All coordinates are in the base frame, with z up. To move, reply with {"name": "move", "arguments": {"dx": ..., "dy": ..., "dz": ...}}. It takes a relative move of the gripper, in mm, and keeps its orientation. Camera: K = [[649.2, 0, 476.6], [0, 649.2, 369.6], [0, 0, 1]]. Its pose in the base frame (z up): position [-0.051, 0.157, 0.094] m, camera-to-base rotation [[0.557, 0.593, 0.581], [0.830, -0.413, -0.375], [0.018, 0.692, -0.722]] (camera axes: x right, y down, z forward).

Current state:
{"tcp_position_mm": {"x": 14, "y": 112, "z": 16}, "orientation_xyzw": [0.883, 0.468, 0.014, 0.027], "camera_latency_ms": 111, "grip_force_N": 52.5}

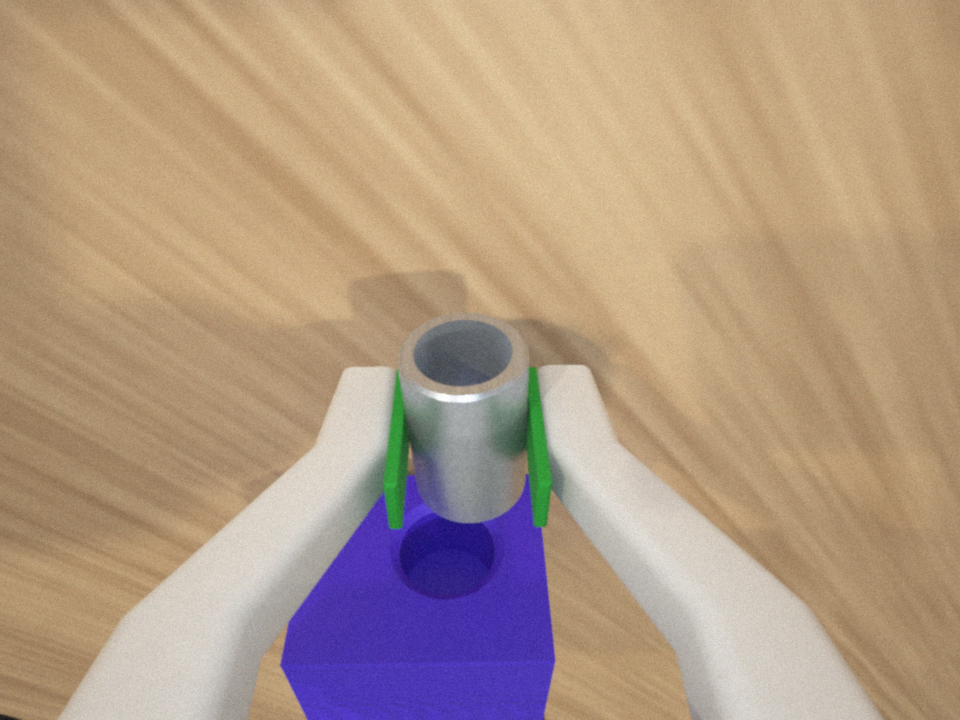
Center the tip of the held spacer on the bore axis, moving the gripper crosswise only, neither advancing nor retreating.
{"name": "move", "arguments": {"dx": -3, "dy": -4, "dz": -1}}
